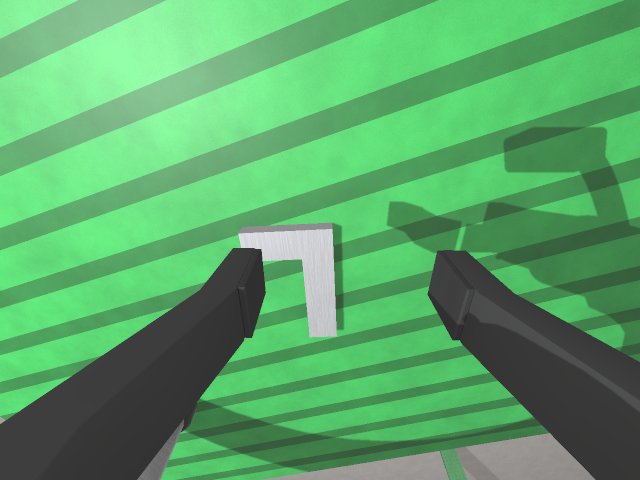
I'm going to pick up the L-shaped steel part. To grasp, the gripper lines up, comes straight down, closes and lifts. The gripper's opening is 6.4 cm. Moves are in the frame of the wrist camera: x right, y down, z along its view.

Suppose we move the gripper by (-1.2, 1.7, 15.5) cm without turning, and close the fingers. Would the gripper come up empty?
No.

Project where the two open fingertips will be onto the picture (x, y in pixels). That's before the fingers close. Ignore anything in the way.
(285, 270) and (352, 271)

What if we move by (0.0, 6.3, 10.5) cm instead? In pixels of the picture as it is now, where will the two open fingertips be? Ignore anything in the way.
(292, 337) and (375, 338)

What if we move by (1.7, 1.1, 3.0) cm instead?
(311, 285) and (442, 287)

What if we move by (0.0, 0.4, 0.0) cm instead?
(264, 281) and (431, 283)

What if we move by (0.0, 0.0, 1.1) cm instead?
(269, 268) and (421, 270)
